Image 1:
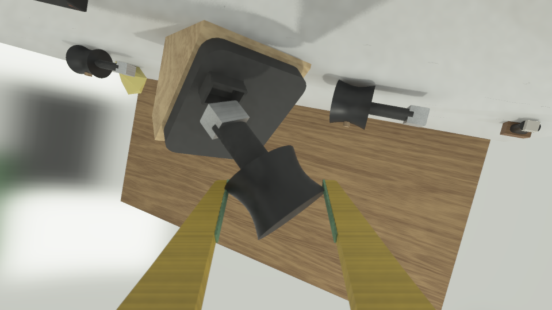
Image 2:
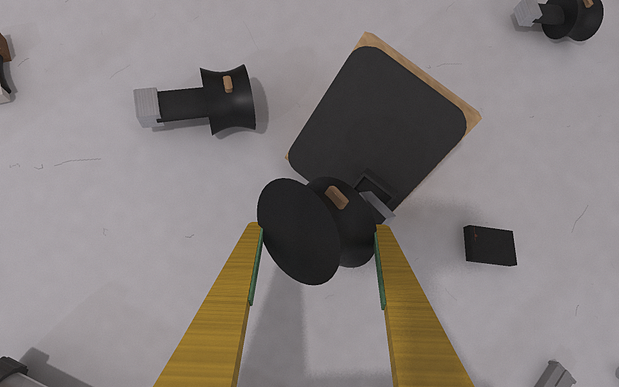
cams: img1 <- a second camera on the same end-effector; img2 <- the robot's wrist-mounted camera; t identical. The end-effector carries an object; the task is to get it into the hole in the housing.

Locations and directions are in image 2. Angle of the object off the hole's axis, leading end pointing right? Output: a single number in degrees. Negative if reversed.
22
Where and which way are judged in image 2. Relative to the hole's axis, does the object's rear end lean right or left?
Left
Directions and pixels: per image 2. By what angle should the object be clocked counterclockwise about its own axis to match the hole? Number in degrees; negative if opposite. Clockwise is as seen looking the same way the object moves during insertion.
-3
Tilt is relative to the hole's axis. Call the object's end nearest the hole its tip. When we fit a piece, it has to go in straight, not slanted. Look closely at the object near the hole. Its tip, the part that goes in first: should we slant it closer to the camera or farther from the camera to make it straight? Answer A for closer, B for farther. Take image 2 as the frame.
A
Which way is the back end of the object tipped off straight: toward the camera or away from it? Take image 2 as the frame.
The back end is tipped toward the camera.
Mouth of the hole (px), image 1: x=224, y=97
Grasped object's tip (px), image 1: x=218, y=110
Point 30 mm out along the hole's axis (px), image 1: x=237, y=136
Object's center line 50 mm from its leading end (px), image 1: x=273, y=185
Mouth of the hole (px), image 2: x=370, y=195
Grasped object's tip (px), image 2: x=376, y=211
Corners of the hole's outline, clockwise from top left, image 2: x=364, y=176, x=391, y=197, x=377, y=213, x=350, y=192
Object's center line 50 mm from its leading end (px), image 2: x=321, y=224
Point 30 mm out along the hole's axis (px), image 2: x=358, y=217
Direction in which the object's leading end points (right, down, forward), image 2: [0.62, -0.05, 0.78]
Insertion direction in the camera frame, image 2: [0.36, -0.35, 0.86]
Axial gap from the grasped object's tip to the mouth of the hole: 12 mm
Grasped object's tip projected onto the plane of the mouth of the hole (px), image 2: x=380, y=202
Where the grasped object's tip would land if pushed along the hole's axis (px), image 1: x=213, y=94
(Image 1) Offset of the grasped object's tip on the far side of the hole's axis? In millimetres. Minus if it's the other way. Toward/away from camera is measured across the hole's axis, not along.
-4
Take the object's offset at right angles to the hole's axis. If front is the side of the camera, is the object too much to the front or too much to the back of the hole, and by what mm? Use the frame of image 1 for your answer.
Too much to the front, 4 mm.
